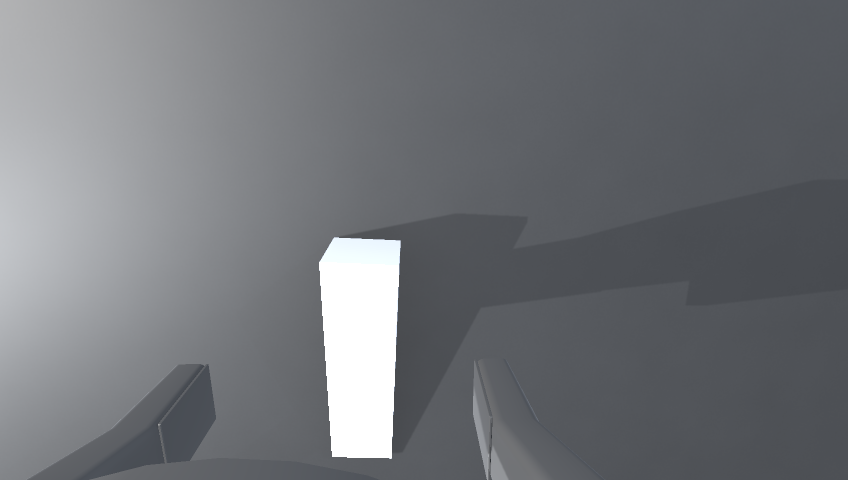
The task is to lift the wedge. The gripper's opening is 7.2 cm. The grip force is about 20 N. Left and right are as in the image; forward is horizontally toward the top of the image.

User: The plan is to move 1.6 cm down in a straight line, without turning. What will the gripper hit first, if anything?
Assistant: Nothing
